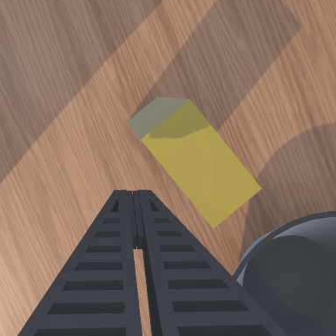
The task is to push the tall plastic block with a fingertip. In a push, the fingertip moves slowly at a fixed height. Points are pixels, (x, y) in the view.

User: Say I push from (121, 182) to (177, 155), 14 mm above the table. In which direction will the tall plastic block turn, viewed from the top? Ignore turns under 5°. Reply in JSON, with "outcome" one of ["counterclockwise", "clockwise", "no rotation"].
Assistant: {"outcome": "counterclockwise"}
